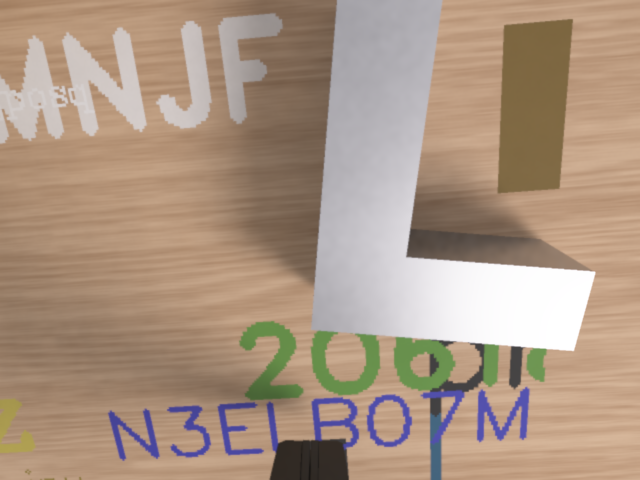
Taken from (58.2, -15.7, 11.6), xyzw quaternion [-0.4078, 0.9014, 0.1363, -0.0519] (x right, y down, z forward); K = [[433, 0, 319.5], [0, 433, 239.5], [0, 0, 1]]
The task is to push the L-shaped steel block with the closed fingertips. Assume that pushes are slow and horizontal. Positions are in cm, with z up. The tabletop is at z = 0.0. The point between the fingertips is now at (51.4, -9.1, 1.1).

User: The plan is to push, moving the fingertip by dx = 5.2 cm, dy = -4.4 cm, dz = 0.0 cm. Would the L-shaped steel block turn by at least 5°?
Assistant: Yes.
